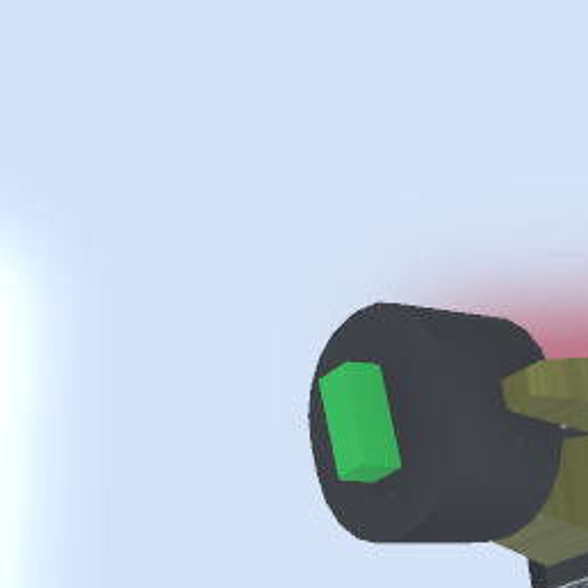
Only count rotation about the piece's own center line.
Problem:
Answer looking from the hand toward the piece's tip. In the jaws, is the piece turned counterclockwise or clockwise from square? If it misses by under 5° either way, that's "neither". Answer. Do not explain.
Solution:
neither
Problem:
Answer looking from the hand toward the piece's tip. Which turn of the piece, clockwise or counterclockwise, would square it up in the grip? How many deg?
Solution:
2° counterclockwise
